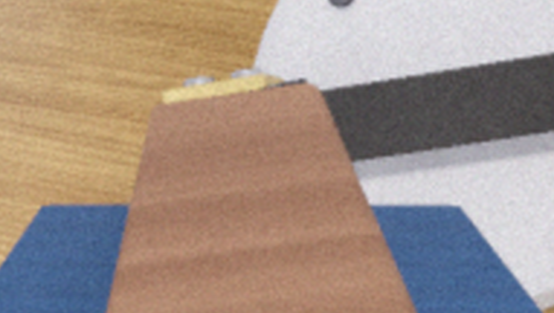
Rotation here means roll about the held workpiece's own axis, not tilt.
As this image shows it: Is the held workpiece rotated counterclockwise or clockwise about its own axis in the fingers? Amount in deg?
8.0° counterclockwise
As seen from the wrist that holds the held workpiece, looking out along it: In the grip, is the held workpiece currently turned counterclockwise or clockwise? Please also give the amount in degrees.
8.0° counterclockwise
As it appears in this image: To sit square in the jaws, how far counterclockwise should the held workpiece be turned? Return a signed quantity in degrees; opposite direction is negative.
-8.0
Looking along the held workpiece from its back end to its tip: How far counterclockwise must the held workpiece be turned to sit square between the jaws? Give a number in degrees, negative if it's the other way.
-8.0
